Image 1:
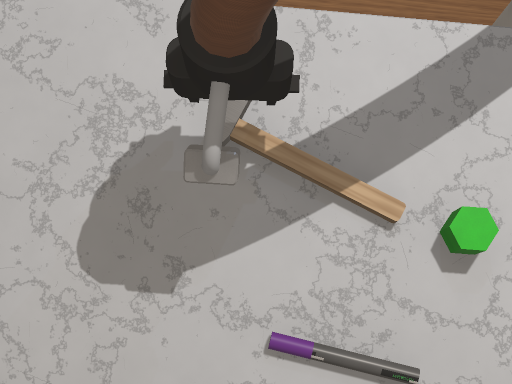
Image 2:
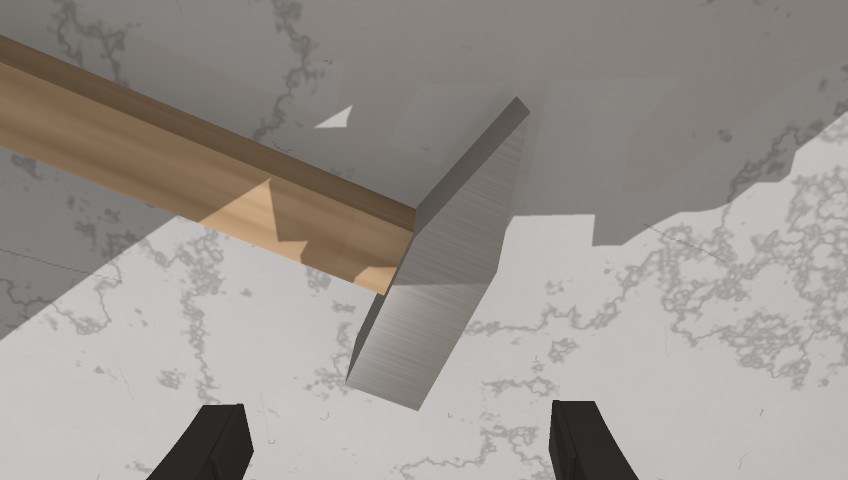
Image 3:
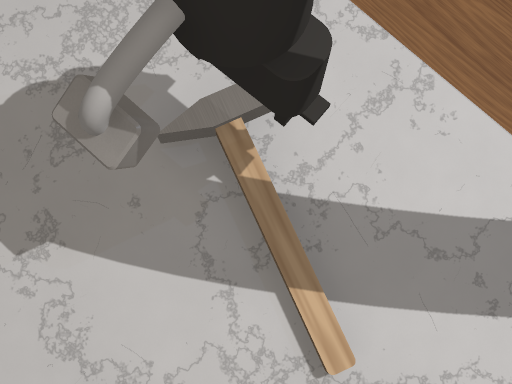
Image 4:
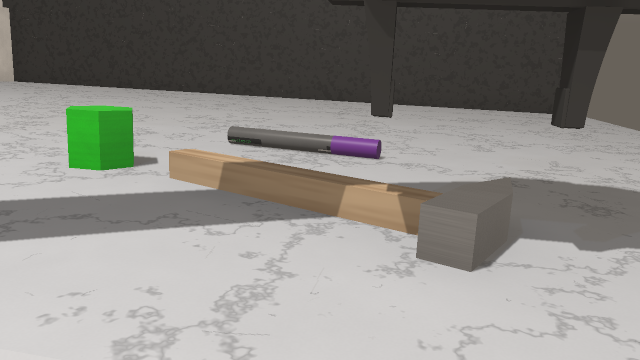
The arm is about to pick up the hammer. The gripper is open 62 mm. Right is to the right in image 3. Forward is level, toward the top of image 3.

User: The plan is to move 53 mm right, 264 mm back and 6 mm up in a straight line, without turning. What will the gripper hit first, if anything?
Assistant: Nothing
